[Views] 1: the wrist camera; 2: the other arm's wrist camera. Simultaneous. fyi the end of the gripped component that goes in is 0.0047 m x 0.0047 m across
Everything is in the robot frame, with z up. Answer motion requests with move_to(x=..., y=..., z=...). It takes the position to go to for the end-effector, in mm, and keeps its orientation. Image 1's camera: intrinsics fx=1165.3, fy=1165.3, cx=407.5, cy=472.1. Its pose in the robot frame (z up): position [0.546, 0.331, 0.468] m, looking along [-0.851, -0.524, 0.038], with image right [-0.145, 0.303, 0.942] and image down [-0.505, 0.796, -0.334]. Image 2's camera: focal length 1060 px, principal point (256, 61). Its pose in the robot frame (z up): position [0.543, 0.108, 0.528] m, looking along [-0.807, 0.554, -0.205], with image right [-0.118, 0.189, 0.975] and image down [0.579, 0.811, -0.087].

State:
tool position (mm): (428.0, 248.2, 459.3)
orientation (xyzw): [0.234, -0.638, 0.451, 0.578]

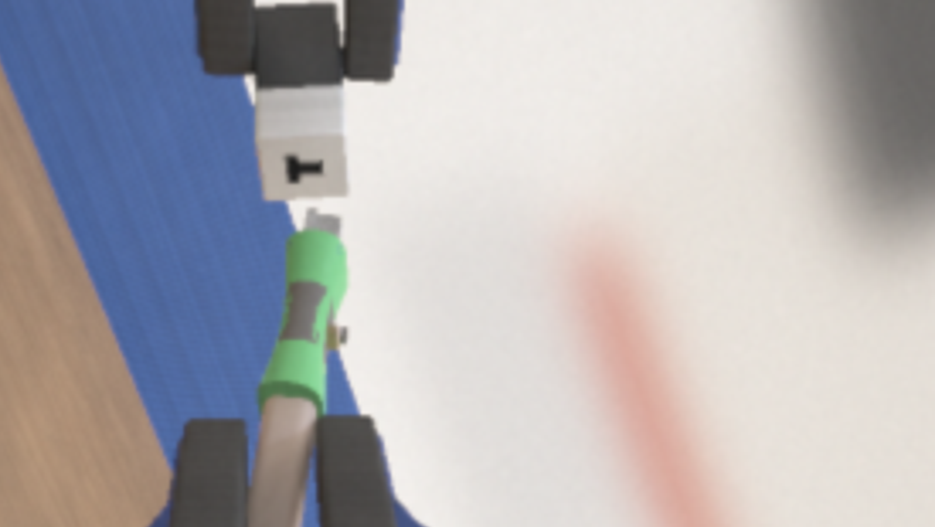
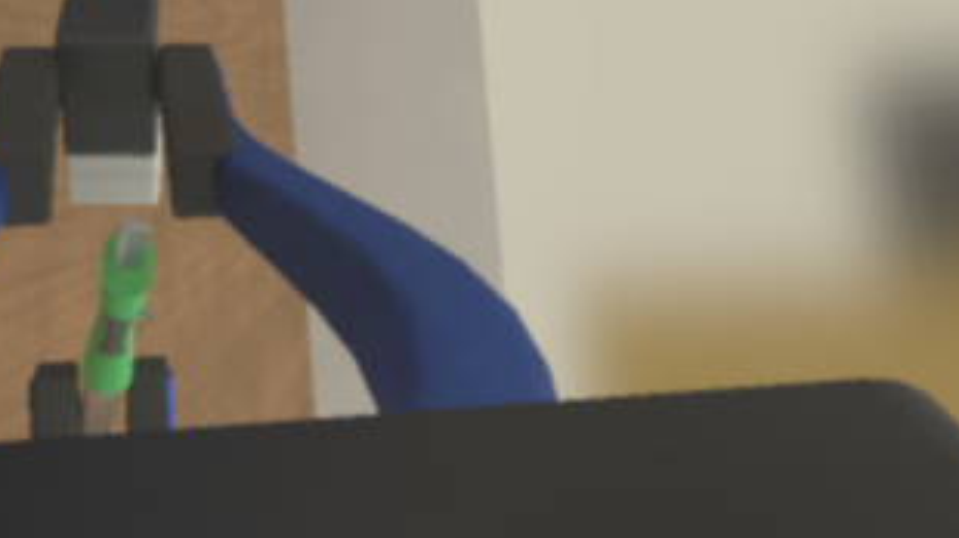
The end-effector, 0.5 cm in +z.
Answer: move_to(x=428.0, y=248.2, z=464.3)
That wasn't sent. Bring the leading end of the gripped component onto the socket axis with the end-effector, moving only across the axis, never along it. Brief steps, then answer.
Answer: Now at (428.0, 248.2, 459.3)
Move by (0.3, -0.6, -2.5)
x: 428.0 + 0.3 = 428.3
y: 248.2 - 0.6 = 247.6
z: 459.3 - 2.5 = 456.8
So: move_to(x=428.3, y=247.6, z=456.8)
